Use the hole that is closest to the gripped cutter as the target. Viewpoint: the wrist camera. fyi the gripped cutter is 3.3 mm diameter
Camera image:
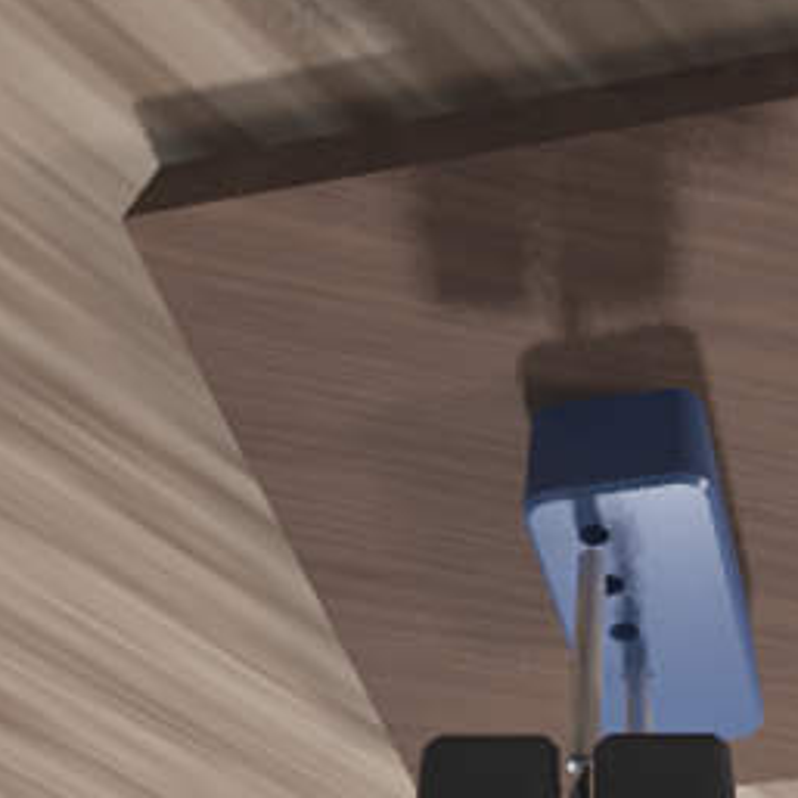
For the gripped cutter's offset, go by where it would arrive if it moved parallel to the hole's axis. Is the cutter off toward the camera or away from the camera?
away from the camera

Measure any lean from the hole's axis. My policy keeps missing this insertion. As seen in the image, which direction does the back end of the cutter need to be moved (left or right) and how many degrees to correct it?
Right, 2 degrees
